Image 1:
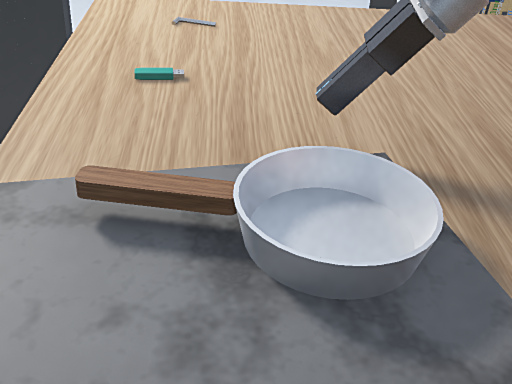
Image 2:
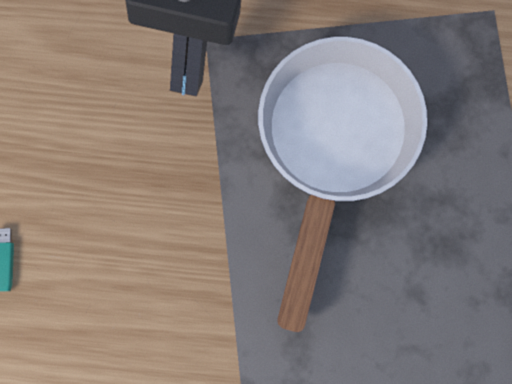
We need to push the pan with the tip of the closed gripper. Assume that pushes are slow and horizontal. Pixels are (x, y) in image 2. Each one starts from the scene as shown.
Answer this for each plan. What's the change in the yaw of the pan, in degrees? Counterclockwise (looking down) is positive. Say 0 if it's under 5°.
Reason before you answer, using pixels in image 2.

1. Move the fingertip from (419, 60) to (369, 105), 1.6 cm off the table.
Center of mass: (336, 134)
Looking along the push, its line passes 0.1 cm left of the center of mass.
That leaves almost no lever to turn it.
Answer: 0

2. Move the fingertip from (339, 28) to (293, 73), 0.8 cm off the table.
Center of mass: (336, 134)
Looking along the push, its line passes 6.5 cm right of the center of mass.
Pushing on the right turns it counterclockwise.
Answer: 20

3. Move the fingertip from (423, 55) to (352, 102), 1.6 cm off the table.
Center of mass: (336, 134)
Looking along the push, its line passes 1.5 cm right of the center of mass.
Pushing on the right turns it counterclockwise.
Answer: 13
